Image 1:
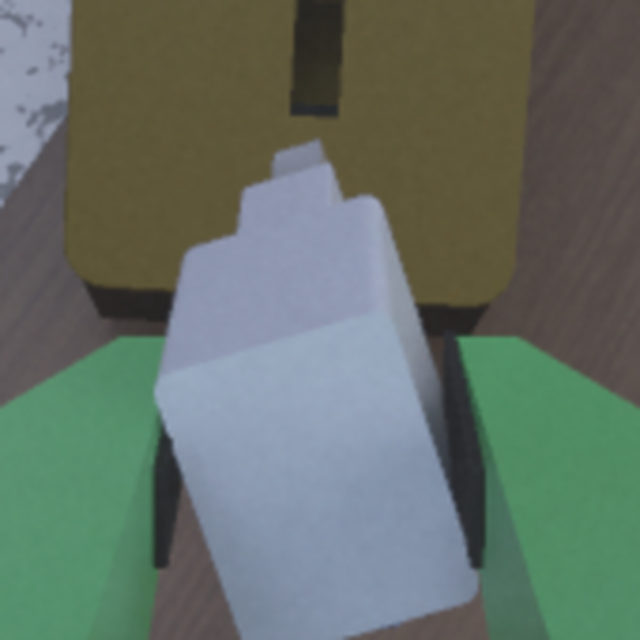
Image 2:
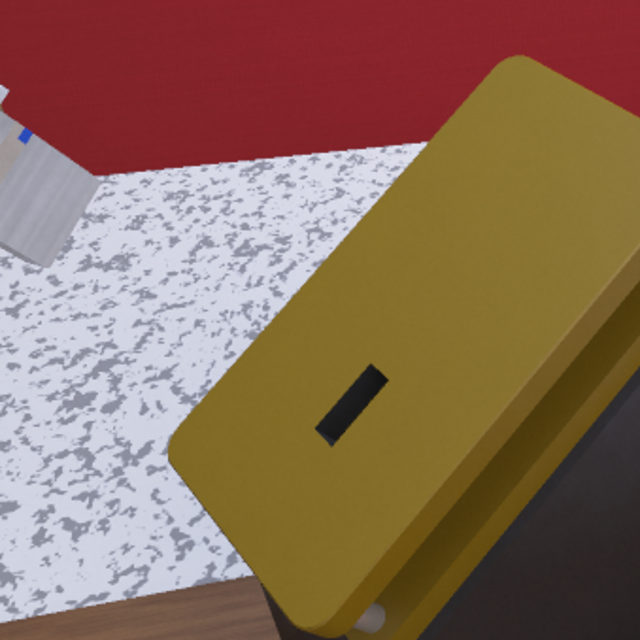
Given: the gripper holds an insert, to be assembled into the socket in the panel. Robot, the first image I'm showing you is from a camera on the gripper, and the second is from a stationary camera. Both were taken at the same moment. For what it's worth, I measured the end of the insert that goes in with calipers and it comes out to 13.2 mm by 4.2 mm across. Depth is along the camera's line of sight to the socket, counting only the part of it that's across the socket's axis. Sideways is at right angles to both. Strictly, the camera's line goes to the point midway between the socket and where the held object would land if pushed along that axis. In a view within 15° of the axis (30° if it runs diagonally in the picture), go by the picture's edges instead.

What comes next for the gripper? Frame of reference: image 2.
Roll the insert 21 degrees clockwise, as seen from its back end. Then guide it straight in.

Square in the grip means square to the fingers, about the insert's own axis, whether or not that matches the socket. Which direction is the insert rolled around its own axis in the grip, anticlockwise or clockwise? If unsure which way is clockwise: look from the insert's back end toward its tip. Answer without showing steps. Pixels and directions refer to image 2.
anticlockwise
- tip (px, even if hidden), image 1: [319, 212]
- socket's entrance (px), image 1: [317, 57]
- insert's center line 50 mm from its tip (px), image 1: [318, 436]
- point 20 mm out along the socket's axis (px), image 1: [316, 95]
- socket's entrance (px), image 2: [351, 404]
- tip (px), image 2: [66, 223]
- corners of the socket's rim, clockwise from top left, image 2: [370, 362], [389, 380], [331, 447], [314, 428]
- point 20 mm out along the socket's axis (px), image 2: [280, 359]
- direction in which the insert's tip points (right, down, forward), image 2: [0.39, 0.47, 0.79]
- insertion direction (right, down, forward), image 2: [0.39, 0.47, 0.79]
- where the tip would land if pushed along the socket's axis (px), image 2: [352, 405]
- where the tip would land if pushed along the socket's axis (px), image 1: [320, 57]
